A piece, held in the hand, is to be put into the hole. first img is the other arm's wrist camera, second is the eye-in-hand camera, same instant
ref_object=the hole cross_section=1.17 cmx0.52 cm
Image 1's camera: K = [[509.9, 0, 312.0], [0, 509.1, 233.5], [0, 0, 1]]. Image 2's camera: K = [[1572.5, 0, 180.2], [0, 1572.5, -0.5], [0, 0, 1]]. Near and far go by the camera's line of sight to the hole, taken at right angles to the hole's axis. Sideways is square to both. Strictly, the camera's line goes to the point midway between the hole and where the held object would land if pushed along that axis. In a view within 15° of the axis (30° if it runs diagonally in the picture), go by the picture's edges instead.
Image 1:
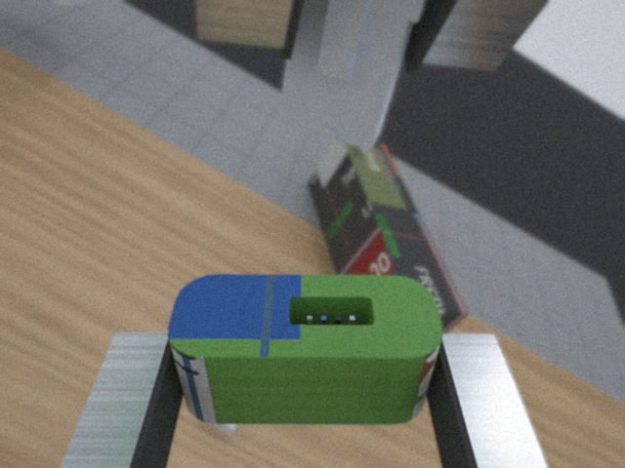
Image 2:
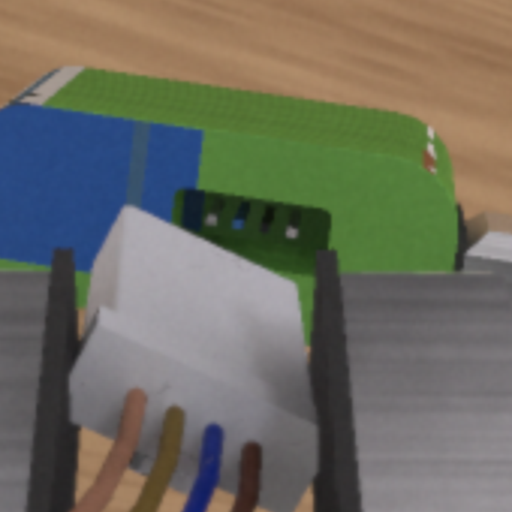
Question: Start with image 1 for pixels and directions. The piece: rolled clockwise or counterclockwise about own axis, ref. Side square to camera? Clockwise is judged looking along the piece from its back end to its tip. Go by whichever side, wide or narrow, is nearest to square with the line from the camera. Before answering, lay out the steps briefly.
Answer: Across its tip, its midline runs from (284, 110) to (375, 142)
Square to the camera, that would run from (281, 116) to (376, 137)
So it's rolled about 12° clockwise
=> clockwise

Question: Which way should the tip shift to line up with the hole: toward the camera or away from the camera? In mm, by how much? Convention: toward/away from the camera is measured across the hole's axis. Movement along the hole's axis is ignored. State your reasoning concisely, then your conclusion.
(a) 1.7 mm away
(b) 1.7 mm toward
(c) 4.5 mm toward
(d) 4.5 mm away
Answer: Image 1: tip at (329, 126), hole at (331, 310)
Image 2: tip at (195, 275), hole at (249, 231)
Let g be the gap along the axis, d the offset away from image 1's camera, and s the offset to the right in image 1
s ≈ -1.3 mm
In image 1 it looks 20.6 mm out along the axis: 0.67 g + 0.75 d + 0.01 s = 20.6
In image 2 it looks 3.4 mm out along the axis: 0.29 g - 0.94 d - 0.15 s = 3.4
Solving: g = 25.7 mm, d = 4.5 mm
=> c

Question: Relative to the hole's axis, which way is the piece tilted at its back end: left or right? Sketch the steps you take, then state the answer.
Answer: Tip at (329, 126)
10 mm back along its center line: (348, 41)
If it were straight, that would be at (333, 36)
The difference has a component of 15.3 px right
At about 10.02 px/mm, that's 15.3 / 10.02 = 1.5 mm
Its back end leans asin(1.5 / 10) = 9° that way, so its tip points left
=> right

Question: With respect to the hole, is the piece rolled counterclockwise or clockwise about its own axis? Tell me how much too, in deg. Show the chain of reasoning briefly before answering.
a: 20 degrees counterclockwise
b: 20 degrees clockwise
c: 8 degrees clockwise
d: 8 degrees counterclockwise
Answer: Across its tip, its midline runs from (284, 110) to (375, 142)
Matched to the hole, that would run from (281, 119) to (376, 133)
So it's rolled about 20° clockwise
=> b

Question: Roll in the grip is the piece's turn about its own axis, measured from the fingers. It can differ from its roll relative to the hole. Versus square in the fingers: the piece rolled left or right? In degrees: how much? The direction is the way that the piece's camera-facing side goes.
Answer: left, 27 degrees

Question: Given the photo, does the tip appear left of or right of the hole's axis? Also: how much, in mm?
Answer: left, 1.3 mm

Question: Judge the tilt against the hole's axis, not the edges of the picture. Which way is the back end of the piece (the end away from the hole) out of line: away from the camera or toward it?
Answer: Toward it
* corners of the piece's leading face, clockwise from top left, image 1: (292, 102), (380, 132), (369, 153), (277, 120)
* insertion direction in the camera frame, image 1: [-0.01, 0.77, 0.64]
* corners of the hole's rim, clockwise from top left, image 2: (175, 185), (333, 210), (324, 278), (167, 253)
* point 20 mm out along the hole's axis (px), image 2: (215, 322)
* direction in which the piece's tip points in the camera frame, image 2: [0.01, -0.24, 0.97]
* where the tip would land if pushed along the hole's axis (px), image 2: (243, 168)
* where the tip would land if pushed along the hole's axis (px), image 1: (323, 286)

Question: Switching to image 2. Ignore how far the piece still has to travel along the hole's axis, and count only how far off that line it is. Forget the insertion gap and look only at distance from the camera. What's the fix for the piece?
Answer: Move it away from the camera.

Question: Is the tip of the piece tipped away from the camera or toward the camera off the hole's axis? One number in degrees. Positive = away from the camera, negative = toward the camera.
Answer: -3

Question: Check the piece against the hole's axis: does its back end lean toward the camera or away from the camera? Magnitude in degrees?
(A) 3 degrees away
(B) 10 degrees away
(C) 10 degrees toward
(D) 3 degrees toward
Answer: A
